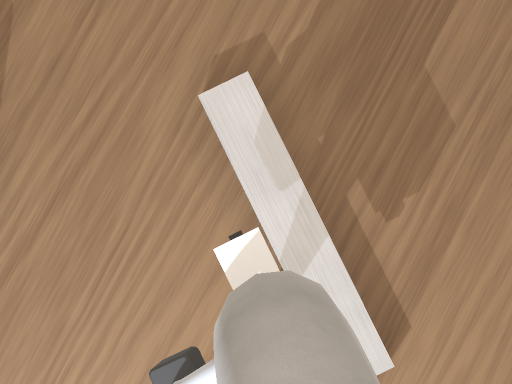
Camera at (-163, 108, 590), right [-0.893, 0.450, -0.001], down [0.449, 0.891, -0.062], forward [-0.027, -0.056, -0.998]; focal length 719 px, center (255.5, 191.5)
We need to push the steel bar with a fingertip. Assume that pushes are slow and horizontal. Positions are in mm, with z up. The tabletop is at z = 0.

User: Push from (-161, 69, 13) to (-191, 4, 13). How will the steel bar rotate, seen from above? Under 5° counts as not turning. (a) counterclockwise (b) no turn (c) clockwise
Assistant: c
